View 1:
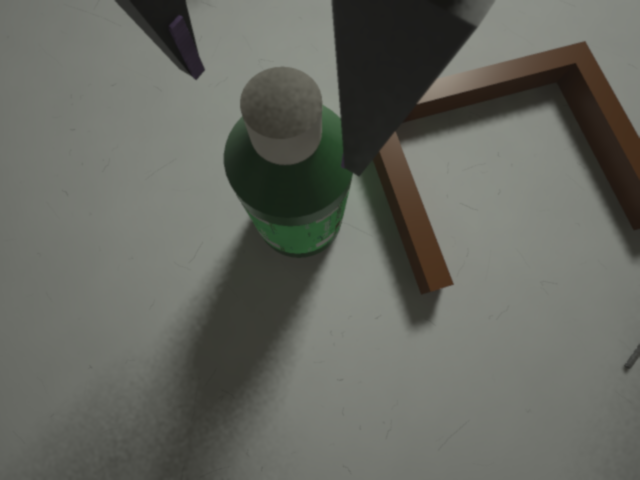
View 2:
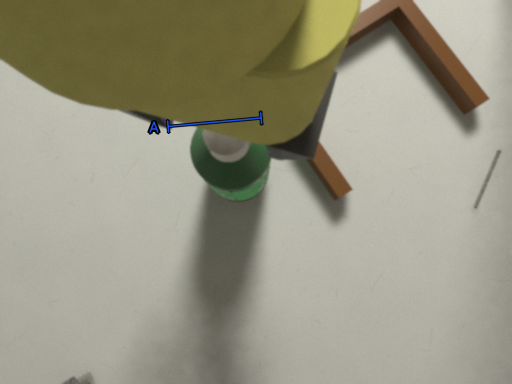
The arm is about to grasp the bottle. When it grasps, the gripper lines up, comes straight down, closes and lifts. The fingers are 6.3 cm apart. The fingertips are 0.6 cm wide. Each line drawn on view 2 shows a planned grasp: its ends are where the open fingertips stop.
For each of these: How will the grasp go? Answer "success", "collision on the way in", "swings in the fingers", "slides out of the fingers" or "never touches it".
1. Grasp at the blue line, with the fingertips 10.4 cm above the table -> slides out of the fingers
